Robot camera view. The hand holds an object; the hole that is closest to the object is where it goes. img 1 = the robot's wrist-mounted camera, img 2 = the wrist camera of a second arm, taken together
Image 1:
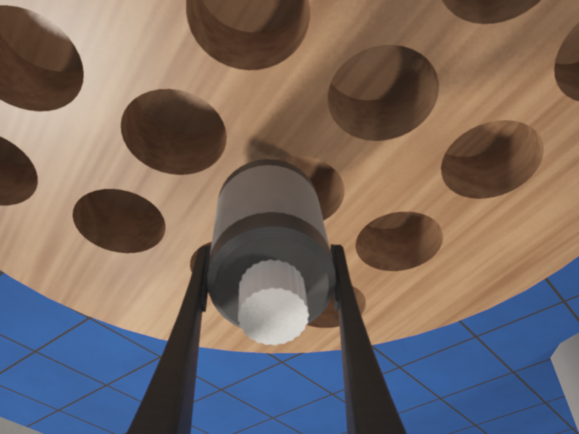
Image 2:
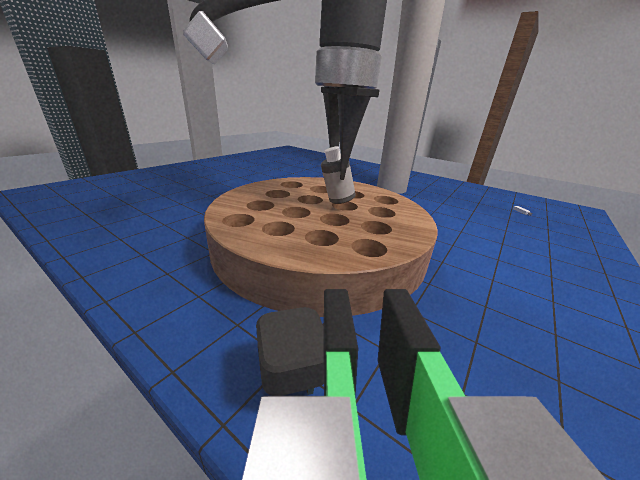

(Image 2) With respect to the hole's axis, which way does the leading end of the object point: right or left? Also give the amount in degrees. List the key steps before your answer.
Leading end at (342, 198)
50 mm back along its center line: (333, 158)
If it were straight, that would be at (347, 156)
The difference has a component of 13.1 px left
At about 0.89 px/mm, that's 13.1 / 0.89 = 14.7 mm
Its tail end leans asin(14.7 / 50) = 17° that way, so its leading end points right
Final answer: 17 deg right
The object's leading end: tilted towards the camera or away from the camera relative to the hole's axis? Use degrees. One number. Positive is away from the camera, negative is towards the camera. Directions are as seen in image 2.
4
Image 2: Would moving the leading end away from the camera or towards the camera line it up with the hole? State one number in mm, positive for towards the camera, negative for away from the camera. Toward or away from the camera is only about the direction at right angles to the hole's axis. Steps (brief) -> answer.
Image 2: leading end at (342, 198), hole at (344, 205)
Image 1: leading end at (267, 203), hole at (296, 193)
Let g be the gap along the axis, d the offset away from image 2's camera, and s the offset to the right in image 2
s ≈ -3.5 mm
In image 2 it looks 7.9 mm out along the axis: 0.93 g + 0.36 d = 7.9
In image 1 it looks -9.5 mm across the axis (right is positive): 0.92 d - 0.39 s = -9.5
Solving: g = 13.1 mm, d = -11.8 mm
Final answer: -11.8
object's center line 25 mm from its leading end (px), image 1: (269, 241)
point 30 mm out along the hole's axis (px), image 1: (298, 258)
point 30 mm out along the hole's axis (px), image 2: (347, 182)
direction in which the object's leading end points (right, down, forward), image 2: [0.24, 0.84, 0.49]
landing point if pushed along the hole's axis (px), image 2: (341, 208)
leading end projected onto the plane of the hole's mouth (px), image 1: (268, 177)
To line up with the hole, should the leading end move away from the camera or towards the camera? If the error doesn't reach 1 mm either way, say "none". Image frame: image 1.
away
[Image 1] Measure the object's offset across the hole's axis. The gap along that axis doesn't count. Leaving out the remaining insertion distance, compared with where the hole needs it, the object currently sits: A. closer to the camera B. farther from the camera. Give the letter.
A
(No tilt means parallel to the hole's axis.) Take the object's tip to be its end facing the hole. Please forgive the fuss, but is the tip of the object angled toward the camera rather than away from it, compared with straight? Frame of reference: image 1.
No
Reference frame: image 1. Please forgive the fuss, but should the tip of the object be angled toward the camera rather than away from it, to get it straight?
Yes
